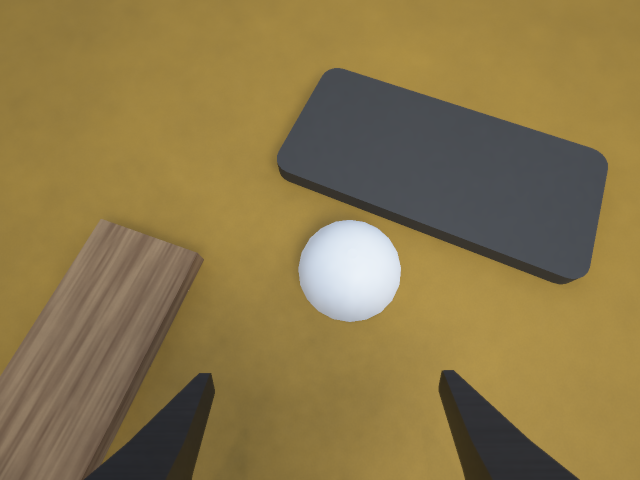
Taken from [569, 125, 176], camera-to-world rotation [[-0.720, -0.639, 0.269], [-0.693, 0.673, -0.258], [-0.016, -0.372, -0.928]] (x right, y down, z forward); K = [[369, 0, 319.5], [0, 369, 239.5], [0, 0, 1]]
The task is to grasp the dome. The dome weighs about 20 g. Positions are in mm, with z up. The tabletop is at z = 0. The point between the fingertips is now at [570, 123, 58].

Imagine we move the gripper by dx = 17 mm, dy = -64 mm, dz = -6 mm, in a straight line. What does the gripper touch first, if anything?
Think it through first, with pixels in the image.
Path of the gripper's tip: [326, 380] to [412, 213]
Height above the table: 58 mm to 52 mm
Nothing is in the way.
Answer: Nothing

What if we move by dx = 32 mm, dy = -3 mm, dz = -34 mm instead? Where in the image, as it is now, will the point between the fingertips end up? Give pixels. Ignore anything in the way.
[274, 317]

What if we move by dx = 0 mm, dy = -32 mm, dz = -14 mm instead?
[387, 312]

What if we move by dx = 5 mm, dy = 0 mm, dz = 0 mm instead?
[313, 367]
